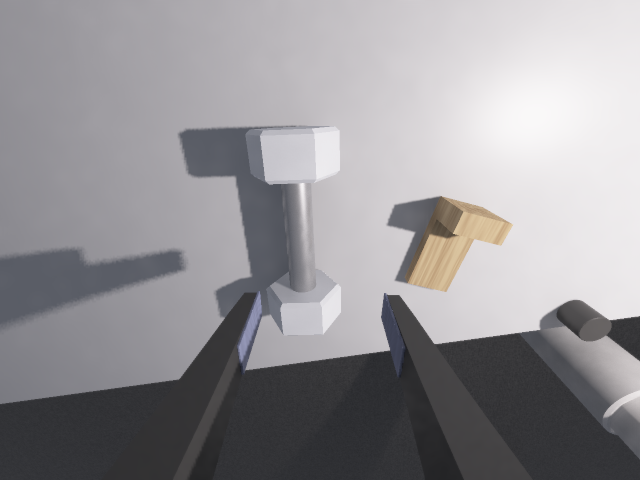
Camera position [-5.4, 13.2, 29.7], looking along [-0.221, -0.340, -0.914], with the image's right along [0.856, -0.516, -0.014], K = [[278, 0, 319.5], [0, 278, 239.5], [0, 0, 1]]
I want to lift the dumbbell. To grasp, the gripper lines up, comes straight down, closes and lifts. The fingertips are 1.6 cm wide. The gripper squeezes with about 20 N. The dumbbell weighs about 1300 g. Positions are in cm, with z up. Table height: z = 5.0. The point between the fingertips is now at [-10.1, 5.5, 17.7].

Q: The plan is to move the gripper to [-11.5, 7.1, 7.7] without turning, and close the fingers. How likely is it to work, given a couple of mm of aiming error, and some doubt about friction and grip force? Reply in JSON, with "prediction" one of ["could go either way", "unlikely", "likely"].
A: {"prediction": "could go either way"}

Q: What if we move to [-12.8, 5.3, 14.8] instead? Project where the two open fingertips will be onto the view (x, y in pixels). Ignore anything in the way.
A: [238, 294] and [337, 296]

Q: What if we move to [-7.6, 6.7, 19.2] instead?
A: [284, 281] and [428, 283]
